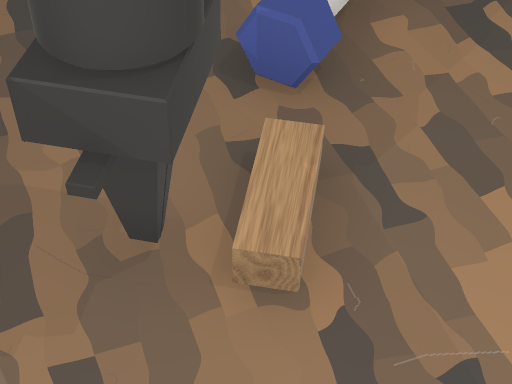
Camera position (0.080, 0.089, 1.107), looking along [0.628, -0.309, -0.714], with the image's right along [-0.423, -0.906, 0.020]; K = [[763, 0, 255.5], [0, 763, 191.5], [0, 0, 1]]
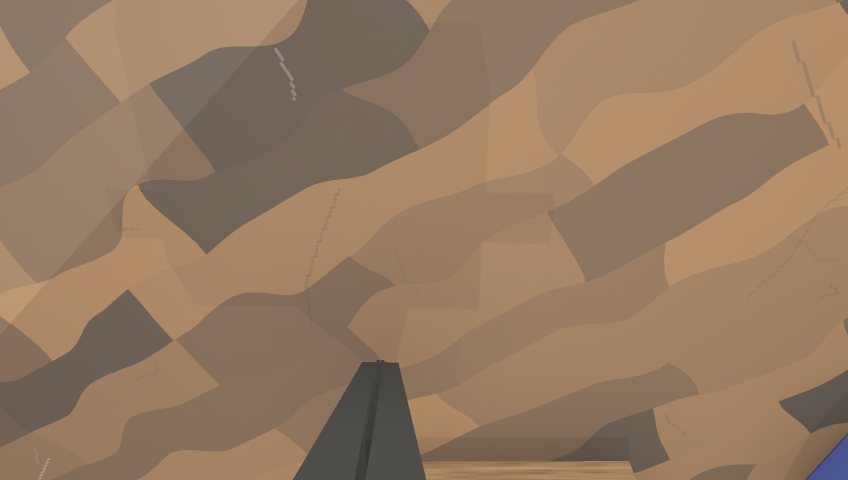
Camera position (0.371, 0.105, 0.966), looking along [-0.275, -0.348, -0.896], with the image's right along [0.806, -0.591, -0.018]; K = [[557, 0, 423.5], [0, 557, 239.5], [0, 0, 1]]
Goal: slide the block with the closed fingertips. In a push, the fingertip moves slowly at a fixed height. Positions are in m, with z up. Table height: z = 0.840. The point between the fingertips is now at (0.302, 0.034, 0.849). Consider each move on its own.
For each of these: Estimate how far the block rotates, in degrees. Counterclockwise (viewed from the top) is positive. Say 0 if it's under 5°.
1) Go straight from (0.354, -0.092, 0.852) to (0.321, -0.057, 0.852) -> 0
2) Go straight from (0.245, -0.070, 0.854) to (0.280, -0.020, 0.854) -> -25
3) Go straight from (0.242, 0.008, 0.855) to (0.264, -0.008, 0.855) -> 0
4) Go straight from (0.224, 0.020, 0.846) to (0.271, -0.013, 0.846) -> 0
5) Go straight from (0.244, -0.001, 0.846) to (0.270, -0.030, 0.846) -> 9
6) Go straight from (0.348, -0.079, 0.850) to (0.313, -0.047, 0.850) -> 0
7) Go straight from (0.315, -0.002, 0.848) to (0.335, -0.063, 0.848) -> -23
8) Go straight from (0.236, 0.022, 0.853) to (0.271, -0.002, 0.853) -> 0
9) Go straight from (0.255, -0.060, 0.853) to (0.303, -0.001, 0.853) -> -55
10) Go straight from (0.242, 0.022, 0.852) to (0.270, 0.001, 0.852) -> 0
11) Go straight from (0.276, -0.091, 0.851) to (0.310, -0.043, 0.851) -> 24
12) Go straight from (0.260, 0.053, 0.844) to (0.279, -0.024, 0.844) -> 36
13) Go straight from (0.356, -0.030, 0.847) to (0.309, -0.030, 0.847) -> -14
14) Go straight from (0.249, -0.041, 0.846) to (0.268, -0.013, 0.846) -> -23
